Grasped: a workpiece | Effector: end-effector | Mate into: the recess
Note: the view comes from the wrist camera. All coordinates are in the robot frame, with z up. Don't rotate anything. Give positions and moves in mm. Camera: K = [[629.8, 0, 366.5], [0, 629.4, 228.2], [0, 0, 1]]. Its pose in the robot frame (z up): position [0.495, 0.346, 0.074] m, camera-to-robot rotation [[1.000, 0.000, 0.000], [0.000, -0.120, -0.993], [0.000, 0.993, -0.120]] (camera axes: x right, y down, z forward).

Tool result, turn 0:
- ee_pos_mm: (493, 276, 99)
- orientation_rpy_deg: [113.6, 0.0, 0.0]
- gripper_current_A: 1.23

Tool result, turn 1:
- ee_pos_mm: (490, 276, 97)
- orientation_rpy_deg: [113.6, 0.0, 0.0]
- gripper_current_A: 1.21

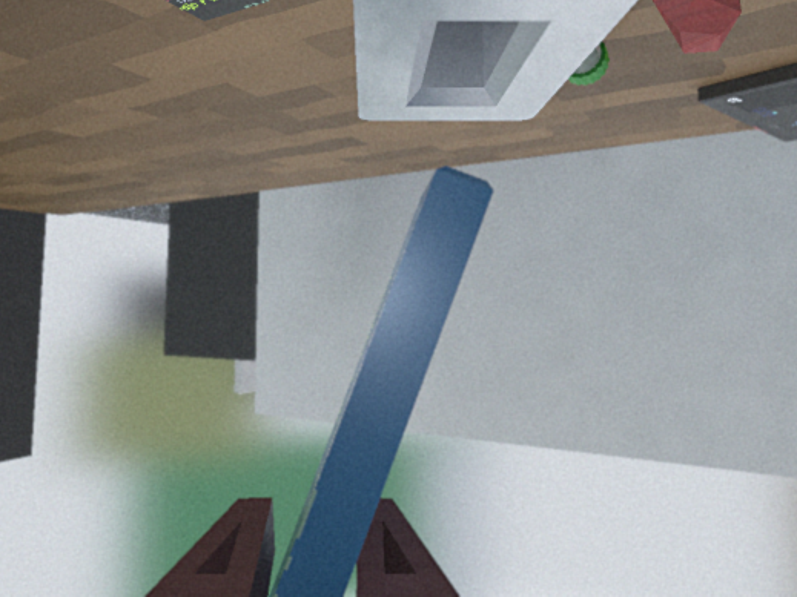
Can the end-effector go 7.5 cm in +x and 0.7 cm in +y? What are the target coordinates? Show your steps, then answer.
Now at (490, 276, 97)
Move by (75, 7, 0)
x: 490 + 75 = 565
y: 276 + 7 = 283
z: 97 + 0 = 97
=> (565, 283, 97)

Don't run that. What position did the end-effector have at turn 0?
(493, 276, 99)

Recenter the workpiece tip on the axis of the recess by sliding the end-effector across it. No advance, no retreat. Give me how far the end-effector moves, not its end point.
(0, 5, 0)
